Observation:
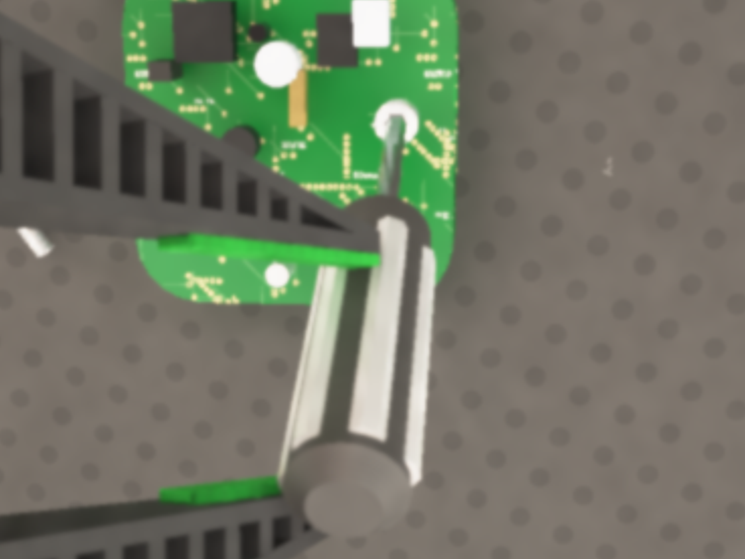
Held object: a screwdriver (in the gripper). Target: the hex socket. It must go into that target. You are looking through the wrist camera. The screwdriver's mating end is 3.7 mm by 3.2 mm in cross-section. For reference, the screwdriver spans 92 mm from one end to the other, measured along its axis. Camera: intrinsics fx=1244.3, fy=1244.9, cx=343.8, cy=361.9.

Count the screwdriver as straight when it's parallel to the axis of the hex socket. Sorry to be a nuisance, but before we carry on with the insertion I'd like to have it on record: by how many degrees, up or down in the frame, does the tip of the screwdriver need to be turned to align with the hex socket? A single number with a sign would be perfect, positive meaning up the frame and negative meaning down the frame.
-21°

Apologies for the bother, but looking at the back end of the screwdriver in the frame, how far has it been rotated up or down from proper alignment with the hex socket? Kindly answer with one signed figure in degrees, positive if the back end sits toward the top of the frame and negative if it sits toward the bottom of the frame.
-21°

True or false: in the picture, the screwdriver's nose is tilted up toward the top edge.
True
